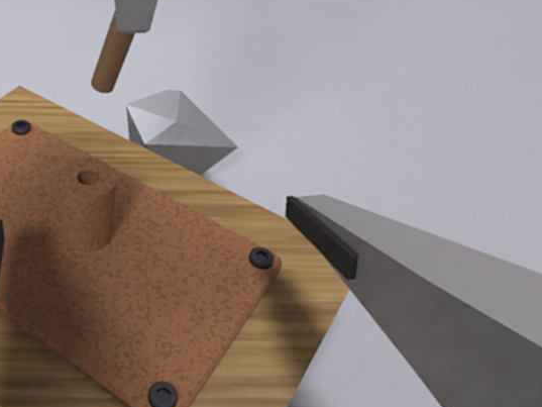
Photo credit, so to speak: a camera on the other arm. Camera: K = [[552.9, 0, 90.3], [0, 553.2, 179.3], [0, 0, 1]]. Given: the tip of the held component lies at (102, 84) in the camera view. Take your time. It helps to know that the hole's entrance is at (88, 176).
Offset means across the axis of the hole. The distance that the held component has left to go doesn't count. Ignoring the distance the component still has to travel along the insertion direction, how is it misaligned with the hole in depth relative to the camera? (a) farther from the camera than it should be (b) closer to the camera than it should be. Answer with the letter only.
a
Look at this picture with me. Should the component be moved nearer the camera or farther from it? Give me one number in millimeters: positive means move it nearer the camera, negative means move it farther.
+2.9 mm
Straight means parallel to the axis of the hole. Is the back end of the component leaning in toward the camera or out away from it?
toward
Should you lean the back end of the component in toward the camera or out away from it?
away
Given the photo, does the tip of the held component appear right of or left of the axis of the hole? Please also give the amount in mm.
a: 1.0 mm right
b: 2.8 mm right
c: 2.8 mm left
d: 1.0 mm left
b
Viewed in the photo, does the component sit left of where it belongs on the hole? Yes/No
No
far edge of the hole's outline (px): (88, 169)
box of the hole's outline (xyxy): [77, 169, 99, 184]
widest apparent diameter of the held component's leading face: 24 px
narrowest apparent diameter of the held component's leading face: 17 px
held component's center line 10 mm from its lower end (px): (114, 52)
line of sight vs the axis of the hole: 46 deg
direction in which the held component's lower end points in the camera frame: [-0.24, 0.56, 0.79]
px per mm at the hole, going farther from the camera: 2.6
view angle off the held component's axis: 47 deg
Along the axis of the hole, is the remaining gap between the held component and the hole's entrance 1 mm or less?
no
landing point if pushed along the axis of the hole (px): (99, 169)
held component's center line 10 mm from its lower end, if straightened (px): (104, 46)
